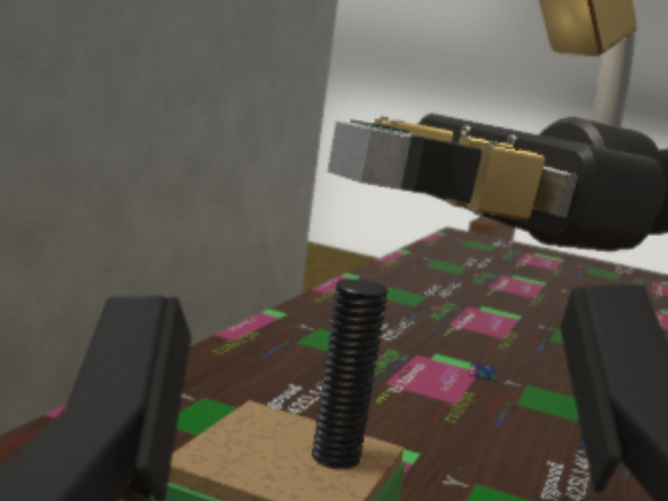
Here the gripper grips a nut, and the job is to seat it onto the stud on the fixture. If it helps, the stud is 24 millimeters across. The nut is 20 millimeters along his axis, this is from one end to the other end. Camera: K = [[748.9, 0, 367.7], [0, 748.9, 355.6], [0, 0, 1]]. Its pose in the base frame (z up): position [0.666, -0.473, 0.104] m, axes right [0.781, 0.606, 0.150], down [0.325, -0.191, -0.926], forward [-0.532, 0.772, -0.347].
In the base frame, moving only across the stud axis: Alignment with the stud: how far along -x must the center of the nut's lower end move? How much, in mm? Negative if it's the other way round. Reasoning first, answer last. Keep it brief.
Move right ≈ -0.3 mm, along [0.81, 0.59, 0.00]
Move to the far side ≈ -0.2 mm, along [-0.59, 0.81, 0.00]
x: -0.3 × 0.81 + -0.2 × -0.59 = -0.1 mm
Answer: +0.1

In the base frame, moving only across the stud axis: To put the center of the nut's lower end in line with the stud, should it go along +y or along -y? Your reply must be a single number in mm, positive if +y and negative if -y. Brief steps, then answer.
Move right ≈ -0.3 mm, along [0.81, 0.59, 0.00]
Move to the far side ≈ -0.2 mm, along [-0.59, 0.81, 0.00]
y: -0.3 × 0.59 + -0.2 × 0.81 = -0.3 mm
Answer: -0.3

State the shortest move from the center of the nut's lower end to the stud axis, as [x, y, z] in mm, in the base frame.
[-0.2, -0.3, 0.0]

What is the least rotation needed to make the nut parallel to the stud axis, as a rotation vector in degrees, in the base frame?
[3, -1, 0]

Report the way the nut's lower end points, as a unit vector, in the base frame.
[-0.01, -0.05, -1.00]

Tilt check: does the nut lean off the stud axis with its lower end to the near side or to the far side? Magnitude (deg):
2 degrees to the near side

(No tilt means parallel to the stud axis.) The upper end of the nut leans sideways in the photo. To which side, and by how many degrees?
Right, 2°

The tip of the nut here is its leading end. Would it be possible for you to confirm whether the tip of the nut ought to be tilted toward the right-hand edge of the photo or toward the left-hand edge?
It ought to be tilted toward the right-hand edge.

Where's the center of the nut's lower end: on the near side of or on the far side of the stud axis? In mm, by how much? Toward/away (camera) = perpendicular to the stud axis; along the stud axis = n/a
Hard to tell from this view: probably between 2.0 mm to the near side and 12.0 mm to the far side. I'd look again from closer, or from another side.

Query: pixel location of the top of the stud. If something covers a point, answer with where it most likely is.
(362, 285)

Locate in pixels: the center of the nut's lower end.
(379, 181)

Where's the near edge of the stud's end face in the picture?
(361, 292)

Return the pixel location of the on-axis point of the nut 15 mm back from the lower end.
(386, 144)

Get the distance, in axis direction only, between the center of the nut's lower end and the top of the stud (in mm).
44.9

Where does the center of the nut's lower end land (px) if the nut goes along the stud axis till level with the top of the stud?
(363, 285)

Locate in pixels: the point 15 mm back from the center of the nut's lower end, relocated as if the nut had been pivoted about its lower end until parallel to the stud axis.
(385, 144)
